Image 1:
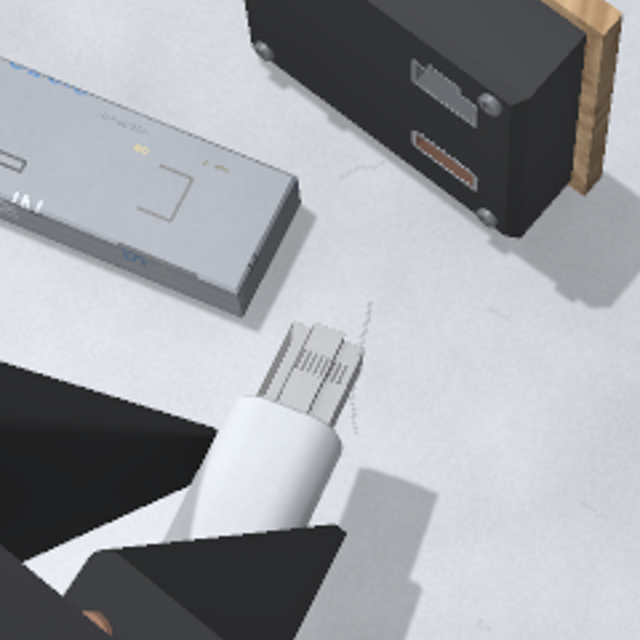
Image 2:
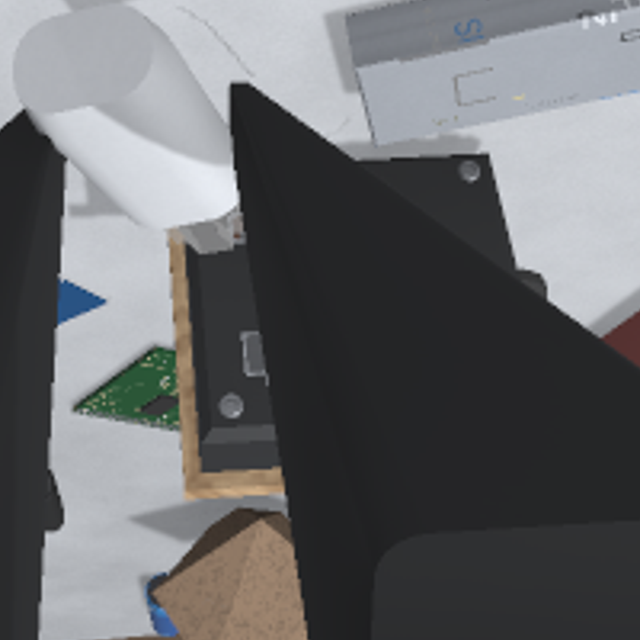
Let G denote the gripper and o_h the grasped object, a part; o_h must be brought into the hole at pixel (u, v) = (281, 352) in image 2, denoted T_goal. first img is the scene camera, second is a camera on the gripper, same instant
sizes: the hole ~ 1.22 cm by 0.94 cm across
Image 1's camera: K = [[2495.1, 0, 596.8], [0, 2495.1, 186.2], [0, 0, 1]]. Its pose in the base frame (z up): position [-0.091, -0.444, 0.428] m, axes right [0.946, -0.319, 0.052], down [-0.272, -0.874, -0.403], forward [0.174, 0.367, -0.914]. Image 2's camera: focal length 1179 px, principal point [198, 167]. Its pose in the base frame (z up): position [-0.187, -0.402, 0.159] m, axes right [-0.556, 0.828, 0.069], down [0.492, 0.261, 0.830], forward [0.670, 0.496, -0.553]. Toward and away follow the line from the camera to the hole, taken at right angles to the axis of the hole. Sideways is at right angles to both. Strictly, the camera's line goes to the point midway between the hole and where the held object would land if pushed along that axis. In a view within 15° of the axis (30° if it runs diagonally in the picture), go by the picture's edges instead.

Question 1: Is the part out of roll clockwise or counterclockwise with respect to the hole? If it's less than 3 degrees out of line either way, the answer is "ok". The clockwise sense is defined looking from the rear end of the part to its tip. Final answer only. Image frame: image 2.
ok

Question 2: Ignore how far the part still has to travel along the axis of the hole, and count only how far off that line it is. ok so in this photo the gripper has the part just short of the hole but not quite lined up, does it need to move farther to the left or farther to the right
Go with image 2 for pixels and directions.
farther to the right

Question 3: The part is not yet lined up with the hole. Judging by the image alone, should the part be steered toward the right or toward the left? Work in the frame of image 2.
Toward the right

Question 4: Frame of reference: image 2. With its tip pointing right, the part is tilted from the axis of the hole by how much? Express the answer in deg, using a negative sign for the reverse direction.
15.2

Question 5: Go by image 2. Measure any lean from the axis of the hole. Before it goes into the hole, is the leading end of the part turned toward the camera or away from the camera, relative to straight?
away
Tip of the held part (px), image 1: [328, 344]
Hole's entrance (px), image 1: [444, 93]
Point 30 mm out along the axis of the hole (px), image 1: [320, 229]
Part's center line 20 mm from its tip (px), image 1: [275, 453]
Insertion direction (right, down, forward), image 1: [0.61, -0.71, 0.35]
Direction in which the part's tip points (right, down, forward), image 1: [0.33, -0.77, 0.55]
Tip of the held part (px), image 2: [213, 216]
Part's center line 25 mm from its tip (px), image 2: [160, 152]
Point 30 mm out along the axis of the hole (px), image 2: [293, 268]
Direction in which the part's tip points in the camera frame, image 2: [0.28, 0.36, 0.89]
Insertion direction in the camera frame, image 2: [-0.01, 0.55, 0.83]
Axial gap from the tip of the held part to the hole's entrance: 43 mm
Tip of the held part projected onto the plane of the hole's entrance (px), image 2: [209, 344]
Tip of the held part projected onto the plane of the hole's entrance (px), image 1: [505, 145]

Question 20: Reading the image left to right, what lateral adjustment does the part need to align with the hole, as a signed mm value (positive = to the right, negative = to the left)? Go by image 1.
-13 mm
